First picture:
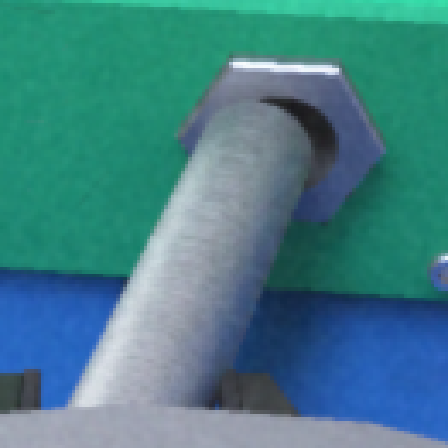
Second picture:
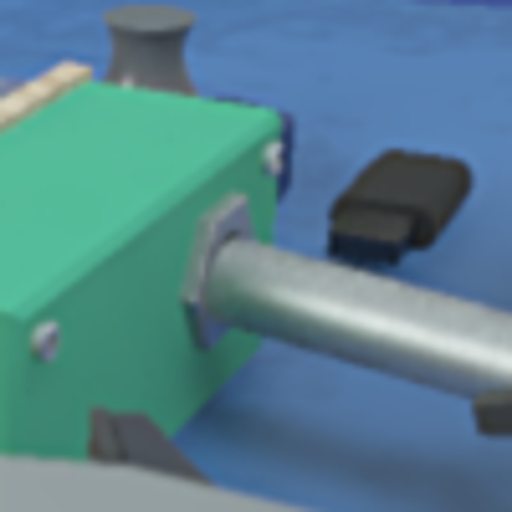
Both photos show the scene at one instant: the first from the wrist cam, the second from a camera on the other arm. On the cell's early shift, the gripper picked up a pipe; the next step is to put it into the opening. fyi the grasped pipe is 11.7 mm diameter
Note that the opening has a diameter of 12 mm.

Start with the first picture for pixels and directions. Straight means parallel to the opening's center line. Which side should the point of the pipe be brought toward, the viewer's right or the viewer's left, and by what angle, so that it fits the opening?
The viewer's left, 9°

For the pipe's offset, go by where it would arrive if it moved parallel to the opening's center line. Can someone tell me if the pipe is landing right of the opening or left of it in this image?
It's landing left of it.

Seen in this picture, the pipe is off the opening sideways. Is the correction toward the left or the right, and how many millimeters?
Toward the right, 2.3 mm

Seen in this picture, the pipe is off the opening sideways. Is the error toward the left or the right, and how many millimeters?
Toward the left, 2.3 mm
